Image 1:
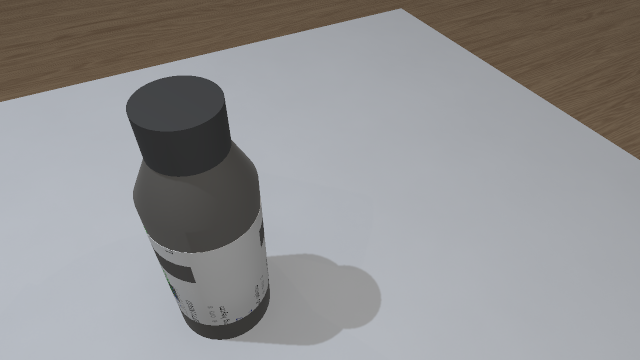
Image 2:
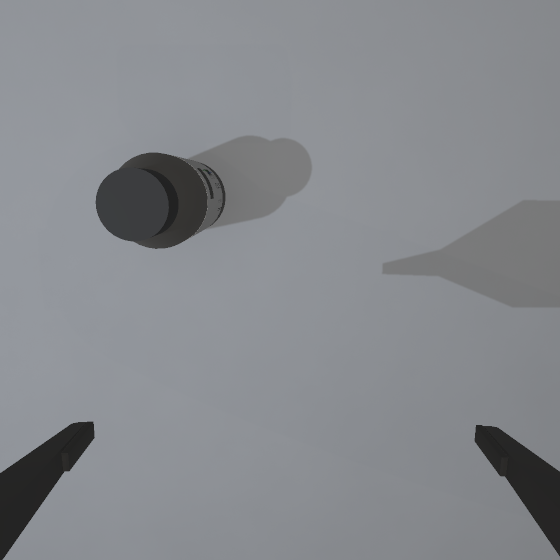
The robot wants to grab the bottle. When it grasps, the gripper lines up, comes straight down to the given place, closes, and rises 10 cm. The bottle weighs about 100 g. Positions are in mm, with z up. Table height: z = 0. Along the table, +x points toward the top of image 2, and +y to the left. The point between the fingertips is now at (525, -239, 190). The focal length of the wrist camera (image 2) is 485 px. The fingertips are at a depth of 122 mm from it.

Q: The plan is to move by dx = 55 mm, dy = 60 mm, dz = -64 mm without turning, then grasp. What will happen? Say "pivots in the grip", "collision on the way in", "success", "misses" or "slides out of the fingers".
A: misses

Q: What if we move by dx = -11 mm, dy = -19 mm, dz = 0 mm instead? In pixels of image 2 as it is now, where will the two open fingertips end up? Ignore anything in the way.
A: (170, 469) and (544, 473)
